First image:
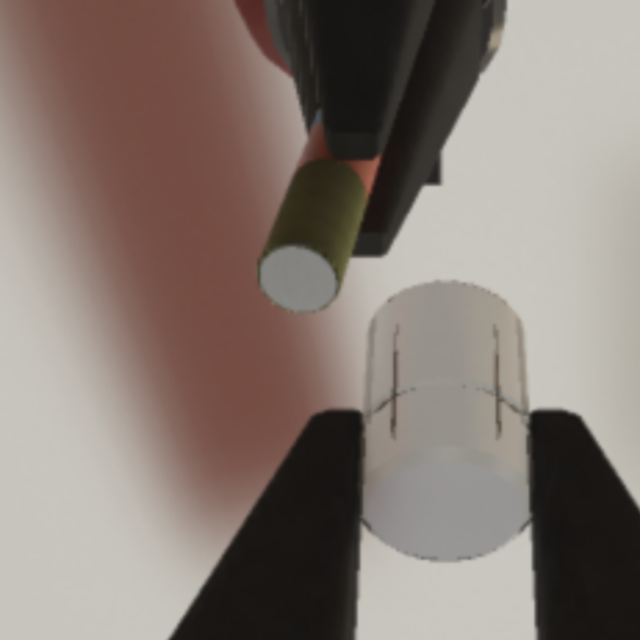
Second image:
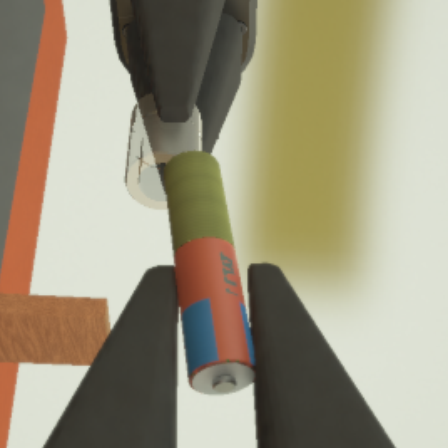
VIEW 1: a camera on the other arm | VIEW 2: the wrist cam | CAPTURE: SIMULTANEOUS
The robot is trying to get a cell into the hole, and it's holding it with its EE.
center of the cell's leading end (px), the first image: [298, 280]
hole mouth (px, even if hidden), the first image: [446, 339]
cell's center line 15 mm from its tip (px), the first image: [320, 215]
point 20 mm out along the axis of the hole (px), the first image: [446, 223]
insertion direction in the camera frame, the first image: [0.00, 0.74, -0.67]
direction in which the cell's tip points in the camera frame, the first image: [-0.11, 0.66, -0.74]
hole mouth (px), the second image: [163, 182]
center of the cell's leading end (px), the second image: [191, 169]
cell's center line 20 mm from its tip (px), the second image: [204, 254]
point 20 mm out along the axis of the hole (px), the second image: [160, 247]
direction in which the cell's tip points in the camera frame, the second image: [-0.12, -0.78, 0.61]
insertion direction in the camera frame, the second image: [-0.01, -0.72, 0.69]
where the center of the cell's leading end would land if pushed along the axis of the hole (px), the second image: [192, 113]
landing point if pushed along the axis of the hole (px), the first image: [284, 385]
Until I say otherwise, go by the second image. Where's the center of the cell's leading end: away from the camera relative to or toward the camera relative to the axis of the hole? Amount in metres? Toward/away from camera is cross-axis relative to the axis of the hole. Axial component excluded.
toward, 0.0184 m
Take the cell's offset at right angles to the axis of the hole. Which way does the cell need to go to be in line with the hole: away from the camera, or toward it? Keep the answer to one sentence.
It needs to go away from the camera.
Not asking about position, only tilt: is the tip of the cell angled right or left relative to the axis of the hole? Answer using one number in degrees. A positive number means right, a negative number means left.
-7
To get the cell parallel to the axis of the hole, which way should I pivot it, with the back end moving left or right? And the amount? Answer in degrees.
left, 7°
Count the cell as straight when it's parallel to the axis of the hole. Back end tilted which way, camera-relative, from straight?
Away from the camera.
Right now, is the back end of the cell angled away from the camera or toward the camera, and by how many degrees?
Away from the camera, 6 degrees
